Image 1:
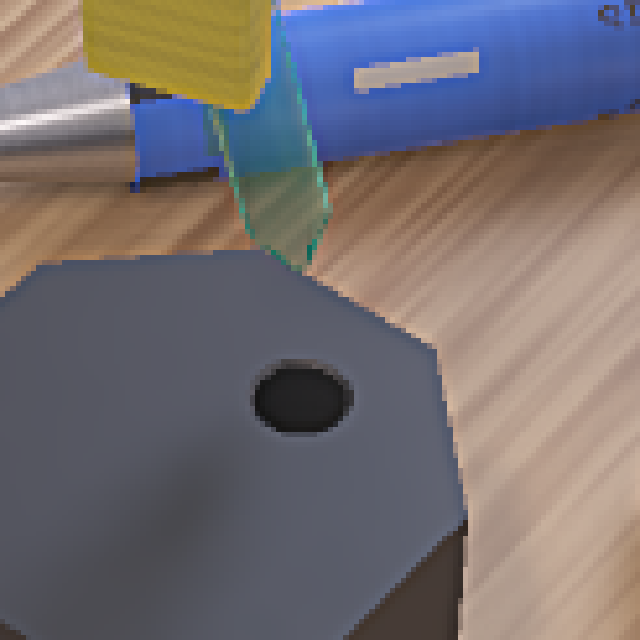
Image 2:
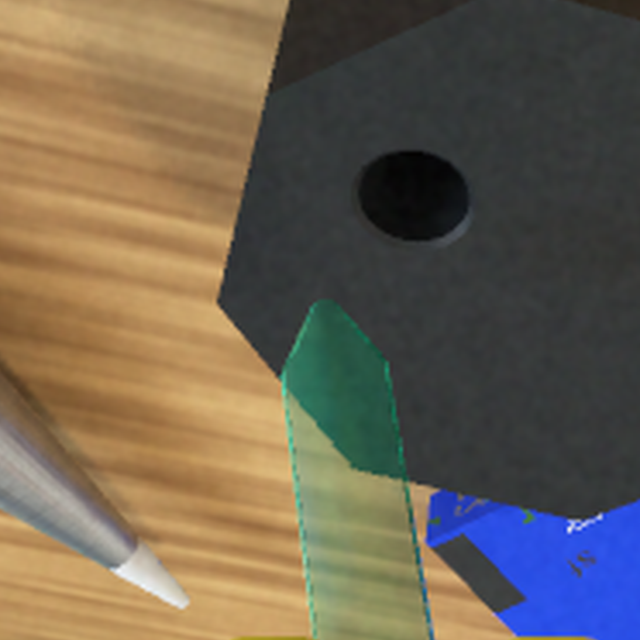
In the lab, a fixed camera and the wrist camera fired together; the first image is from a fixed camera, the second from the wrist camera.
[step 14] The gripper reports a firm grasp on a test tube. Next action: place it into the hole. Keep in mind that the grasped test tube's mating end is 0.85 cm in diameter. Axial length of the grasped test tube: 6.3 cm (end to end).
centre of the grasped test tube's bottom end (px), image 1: (300, 263)
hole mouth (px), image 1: (300, 396)
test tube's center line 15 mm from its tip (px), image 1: (273, 166)
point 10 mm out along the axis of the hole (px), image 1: (301, 324)
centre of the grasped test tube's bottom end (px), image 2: (325, 308)
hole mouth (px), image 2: (413, 201)
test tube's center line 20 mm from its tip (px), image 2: (352, 493)
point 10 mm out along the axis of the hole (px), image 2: (403, 272)
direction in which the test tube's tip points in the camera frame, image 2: [-0.20, -0.74, 0.64]
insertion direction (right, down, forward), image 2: [0.00, -0.67, 0.74]
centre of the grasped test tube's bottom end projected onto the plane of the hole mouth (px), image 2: (340, 225)
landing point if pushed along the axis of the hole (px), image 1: (298, 346)

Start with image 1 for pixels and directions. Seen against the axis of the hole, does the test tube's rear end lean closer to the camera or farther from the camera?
closer

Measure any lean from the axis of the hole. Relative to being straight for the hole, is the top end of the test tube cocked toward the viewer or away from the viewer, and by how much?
Toward the viewer, 8.7°

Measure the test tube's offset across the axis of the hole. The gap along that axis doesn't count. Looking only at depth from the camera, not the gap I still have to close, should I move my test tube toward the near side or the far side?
Toward the near side.

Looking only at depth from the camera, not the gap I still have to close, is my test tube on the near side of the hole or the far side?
It's on the far side.

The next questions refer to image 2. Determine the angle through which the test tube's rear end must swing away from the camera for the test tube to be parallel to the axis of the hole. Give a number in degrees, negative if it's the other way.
-4.4

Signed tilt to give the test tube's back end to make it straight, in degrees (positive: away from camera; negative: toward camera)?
-4.4°

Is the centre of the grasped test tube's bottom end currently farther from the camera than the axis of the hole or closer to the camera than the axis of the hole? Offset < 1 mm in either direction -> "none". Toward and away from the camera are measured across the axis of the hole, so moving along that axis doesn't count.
farther

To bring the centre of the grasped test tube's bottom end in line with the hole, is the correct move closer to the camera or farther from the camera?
closer

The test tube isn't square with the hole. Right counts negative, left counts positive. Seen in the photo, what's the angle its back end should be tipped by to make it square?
12.8°
